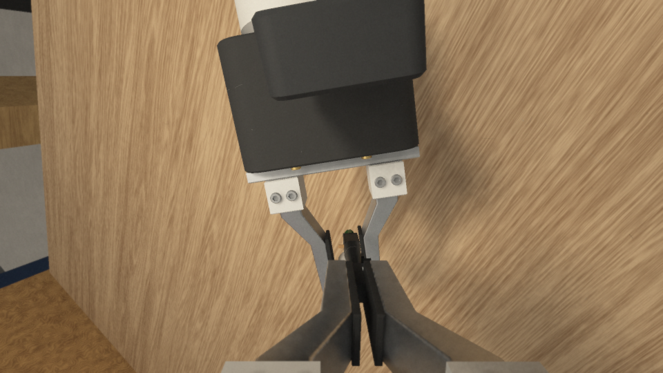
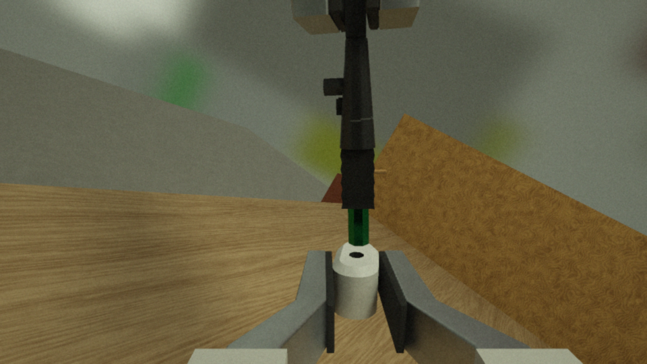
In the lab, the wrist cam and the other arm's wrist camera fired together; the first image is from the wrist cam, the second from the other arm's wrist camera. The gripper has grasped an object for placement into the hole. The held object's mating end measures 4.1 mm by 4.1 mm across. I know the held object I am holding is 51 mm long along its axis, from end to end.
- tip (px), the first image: [349, 233]
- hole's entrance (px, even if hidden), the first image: [351, 281]
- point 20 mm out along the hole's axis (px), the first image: [352, 302]
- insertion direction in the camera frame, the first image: [0.02, -0.25, 0.97]
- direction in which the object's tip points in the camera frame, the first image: [-0.01, -0.21, 0.98]
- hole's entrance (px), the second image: [356, 254]
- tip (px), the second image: [358, 242]
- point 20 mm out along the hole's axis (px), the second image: [358, 194]
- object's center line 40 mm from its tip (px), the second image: [356, 28]
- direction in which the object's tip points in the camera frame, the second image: [0.04, 0.97, 0.24]
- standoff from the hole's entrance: 19 mm
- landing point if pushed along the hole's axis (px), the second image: [356, 324]
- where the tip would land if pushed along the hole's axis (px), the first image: [347, 219]
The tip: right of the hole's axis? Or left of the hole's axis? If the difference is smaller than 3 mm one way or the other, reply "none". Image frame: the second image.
none
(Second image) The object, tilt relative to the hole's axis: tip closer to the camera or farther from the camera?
farther
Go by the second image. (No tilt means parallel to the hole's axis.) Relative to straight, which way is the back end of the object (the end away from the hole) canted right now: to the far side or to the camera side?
Camera side
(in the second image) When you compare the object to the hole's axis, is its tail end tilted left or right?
left
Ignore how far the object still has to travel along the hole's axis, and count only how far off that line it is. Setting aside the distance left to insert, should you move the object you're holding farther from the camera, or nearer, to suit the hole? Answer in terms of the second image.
Farther
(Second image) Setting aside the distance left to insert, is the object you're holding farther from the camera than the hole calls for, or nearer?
Nearer
